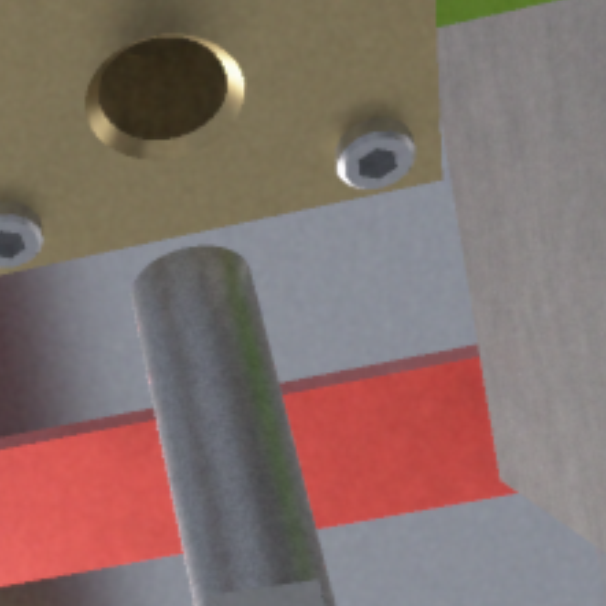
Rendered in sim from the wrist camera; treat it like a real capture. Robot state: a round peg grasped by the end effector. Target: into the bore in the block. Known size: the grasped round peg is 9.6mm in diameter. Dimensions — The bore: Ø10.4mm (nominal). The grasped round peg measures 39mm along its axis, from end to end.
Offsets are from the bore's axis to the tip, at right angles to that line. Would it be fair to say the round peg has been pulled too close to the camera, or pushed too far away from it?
pushed

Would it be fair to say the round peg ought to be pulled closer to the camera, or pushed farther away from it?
pulled

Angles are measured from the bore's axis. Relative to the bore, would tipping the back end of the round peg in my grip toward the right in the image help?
No

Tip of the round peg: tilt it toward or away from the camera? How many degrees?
Away, 4°

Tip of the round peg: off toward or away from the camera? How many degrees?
Toward, 4°

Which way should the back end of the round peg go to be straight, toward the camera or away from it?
Toward the camera, by 4°.
